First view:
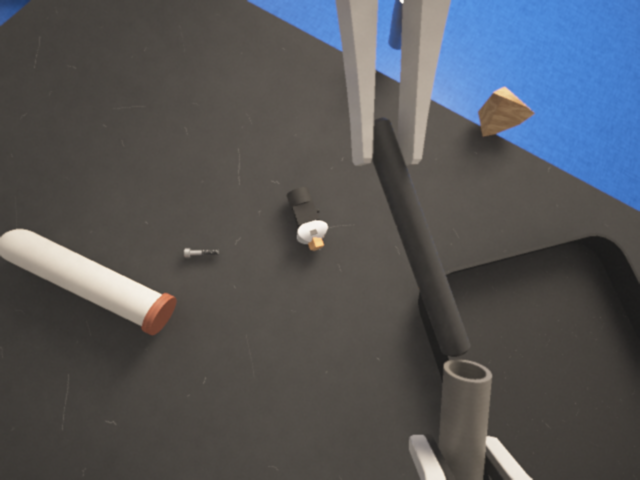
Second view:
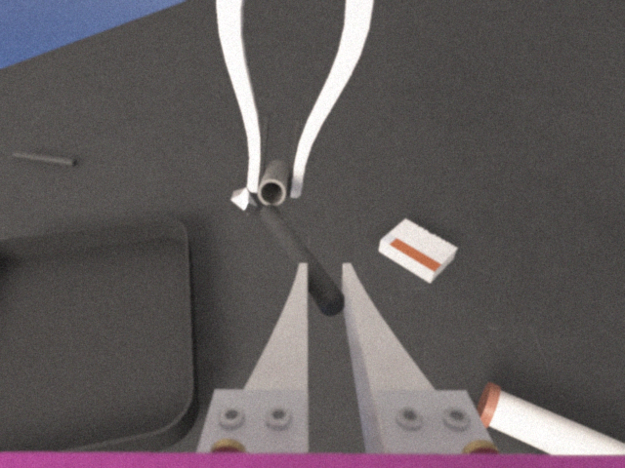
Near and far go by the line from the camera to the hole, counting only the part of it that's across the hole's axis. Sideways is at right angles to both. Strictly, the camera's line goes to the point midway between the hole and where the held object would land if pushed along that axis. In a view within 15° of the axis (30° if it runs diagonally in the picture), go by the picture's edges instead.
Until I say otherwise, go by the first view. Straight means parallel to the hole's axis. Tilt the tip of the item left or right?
Left

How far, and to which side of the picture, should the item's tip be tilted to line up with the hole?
21.3° to the left

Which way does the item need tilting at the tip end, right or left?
Left

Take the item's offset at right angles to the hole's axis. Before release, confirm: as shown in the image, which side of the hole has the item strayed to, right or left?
Left

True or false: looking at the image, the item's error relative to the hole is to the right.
False

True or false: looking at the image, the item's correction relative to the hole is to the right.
True

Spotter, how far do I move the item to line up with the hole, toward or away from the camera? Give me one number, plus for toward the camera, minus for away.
+8.4 mm
